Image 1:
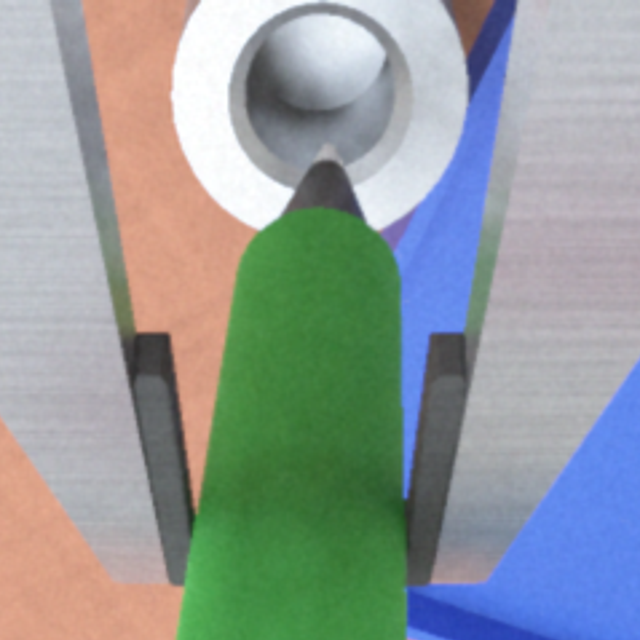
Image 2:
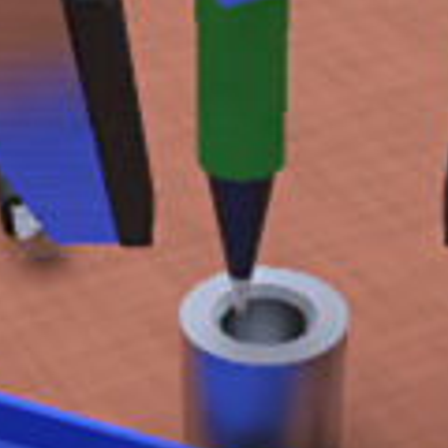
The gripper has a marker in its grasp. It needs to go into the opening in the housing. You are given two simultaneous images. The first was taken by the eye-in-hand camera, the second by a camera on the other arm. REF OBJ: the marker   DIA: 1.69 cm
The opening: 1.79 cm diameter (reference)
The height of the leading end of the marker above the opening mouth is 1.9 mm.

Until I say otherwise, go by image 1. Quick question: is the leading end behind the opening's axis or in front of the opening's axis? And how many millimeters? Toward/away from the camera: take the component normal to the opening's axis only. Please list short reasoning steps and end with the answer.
Image 1: leading end at (328, 150), opening at (320, 102)
Image 2: leading end at (240, 309), opening at (264, 314)
Let g be the gap along the axis, d the offset away from image 1's camera, and s the offset to the right in image 1
s ≈ 0.8 mm
In image 1 it looks 5.2 mm out along the axis: 0.35 g + 0.94 d - 0.01 s = 5.2
In image 2 it looks 0.9 mm out along the axis: 0.82 g - 0.04 d - 0.58 s = 0.9
Solving: g = 1.9 mm, d = 4.8 mm
=> Behind, 4.8 mm
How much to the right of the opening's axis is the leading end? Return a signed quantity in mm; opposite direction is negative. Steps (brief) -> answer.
Leading end at (328, 150), opening at (320, 102)
Gap along the axis ≈ 1.9 mm
Pushed straight in, it lands at (328, 144)
Its miss has a component of 7.0 px to the right
Scale that way ≈ 8.46 px/mm
Offset = 7.0 / 8.46 = 0.8 mm
=> +0.8
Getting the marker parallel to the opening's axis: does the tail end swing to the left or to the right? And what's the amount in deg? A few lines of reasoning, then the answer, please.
Leading end at (328, 150)
50 mm back along its center line: (312, 374)
If it were straight, that would be at (336, 373)
The difference has a component of 24.9 px to the left
At about 10.82 px/mm, that's 24.9 / 10.82 = 2.3 mm
Its tail end leans asin(2.3 / 50) = 3° that way, so its leading end points to the right
=> Right, 3 degrees
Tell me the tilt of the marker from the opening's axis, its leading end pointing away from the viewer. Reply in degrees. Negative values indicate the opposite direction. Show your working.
If it were straight, the marker would be seen about 22° from end-on
It's seen about 22° from end-on
Its tail end leans 22 - 22 = 0°
=> 0
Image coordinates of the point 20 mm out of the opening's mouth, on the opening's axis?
(322, 175)
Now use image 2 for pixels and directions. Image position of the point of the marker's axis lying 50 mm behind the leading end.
(241, 80)
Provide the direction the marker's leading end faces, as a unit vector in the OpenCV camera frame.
[-0.03, 0.81, 0.59]
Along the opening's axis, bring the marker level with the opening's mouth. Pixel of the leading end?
(240, 316)
